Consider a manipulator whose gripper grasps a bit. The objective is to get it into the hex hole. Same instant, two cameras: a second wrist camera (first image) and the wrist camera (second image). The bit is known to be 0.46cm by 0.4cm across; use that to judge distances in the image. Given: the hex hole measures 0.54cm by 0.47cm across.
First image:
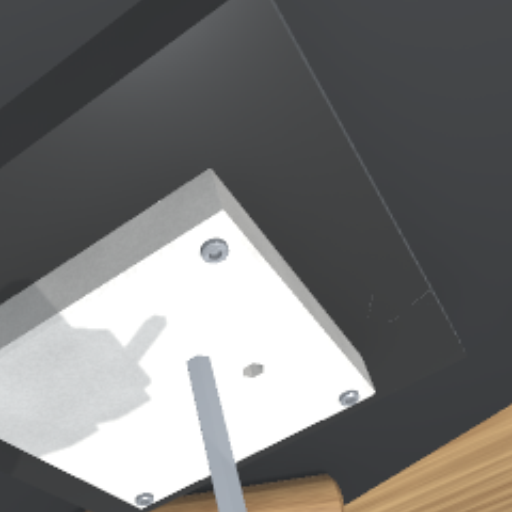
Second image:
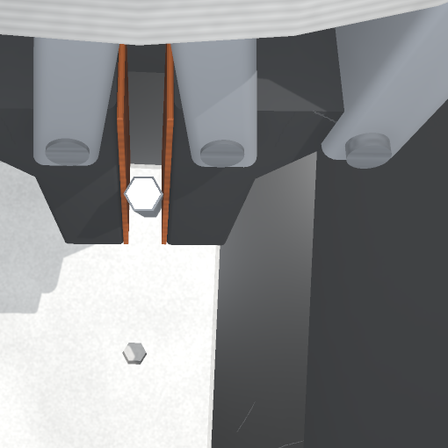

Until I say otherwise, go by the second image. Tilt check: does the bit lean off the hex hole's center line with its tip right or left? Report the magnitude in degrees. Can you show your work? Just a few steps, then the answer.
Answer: Tip at (150, 207)
50 mm back along its center line: (145, 198)
If it were straight, that would be at (151, 189)
The difference has a component of 5.7 px left
At about 7.39 px/mm, that's 5.7 / 7.39 = 0.8 mm
Its tail end leans asin(0.8 / 50) = 1° that way, so its tip points right
Answer: 1° right
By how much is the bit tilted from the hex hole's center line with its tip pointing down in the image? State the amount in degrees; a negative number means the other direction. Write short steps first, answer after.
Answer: Tip at (150, 207)
50 mm back along its center line: (145, 198)
If it were straight, that would be at (151, 189)
The difference has a component of 8.9 px down in the image
At about 7.4 px/mm, that's 8.9 / 7.4 = 1.2 mm
Its tail end leans asin(1.2 / 50) = 1° that way, so its tip points up in the image
Answer: -1
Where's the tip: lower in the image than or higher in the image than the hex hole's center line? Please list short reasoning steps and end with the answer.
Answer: Tip at (150, 207), hex hole at (134, 353)
Gap along the axis ≈ 17.2 mm
Pushed straight in, it lands at (150, 211)
Its miss has a component of 142.5 px up in the image
Scale that way ≈ 4.57 px/mm
Offset = 142.5 / 4.57 = 31.2 mm
Answer: Higher
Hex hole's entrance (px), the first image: (253, 370)
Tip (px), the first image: (198, 361)
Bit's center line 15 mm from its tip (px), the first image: (215, 434)
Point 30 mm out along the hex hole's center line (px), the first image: (287, 488)
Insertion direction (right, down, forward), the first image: [-0.21, -0.80, 0.56]
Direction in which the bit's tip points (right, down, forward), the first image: [-0.21, -0.82, 0.54]
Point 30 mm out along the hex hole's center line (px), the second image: (131, 375)
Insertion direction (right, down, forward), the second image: [0.00, -0.01, 1.00]
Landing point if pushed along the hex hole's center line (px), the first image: (181, 290)
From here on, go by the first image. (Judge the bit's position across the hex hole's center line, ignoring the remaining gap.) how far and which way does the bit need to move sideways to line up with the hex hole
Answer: 9.9 mm right
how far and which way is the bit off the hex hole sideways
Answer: 9.9 mm left
